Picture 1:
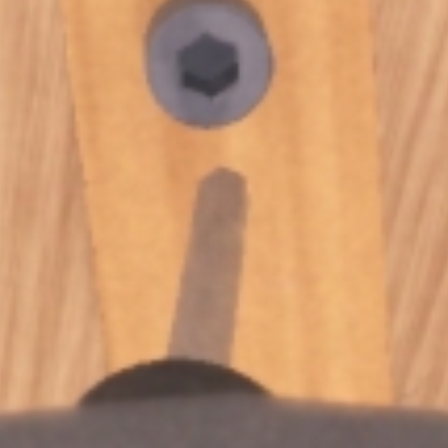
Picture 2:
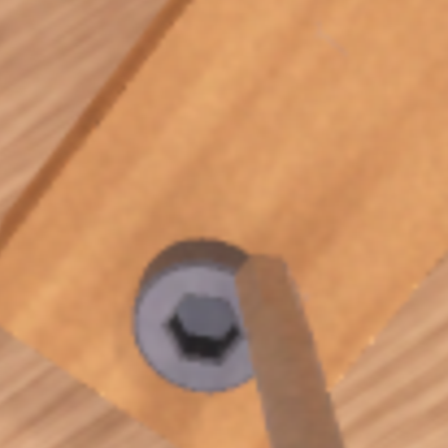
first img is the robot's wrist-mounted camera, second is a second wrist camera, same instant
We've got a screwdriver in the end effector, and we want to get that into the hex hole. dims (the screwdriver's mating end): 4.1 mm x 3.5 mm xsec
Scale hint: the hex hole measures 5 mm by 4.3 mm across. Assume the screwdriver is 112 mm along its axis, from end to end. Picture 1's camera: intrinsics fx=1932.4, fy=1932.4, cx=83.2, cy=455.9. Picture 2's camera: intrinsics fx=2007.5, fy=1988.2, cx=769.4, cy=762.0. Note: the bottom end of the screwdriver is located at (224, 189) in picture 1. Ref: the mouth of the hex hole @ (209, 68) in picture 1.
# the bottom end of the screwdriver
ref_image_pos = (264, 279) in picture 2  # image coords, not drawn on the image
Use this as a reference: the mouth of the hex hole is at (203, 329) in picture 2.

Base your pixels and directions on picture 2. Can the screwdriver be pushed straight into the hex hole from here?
No. Tilt the screwdriver's rear end 7 degrees left and 2 degrees to the near side, pivoting on its leading end. Turn it 3 degrees clockwise, as seen from its rear end. Shift the screwdriver 4 mm left and 7 mm to the far side. Then push it straight in.
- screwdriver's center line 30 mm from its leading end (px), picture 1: (197, 368)
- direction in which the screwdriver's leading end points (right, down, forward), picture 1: [0.12, -0.49, 0.86]
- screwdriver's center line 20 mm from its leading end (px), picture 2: (295, 399)
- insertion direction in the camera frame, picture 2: [-0.19, -0.51, 0.84]
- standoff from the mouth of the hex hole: 7 mm
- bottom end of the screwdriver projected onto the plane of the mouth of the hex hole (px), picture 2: (267, 250)
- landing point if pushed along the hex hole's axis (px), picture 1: (218, 161)
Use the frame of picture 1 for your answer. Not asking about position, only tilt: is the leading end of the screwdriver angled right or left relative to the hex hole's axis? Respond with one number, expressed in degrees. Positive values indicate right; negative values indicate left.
+7
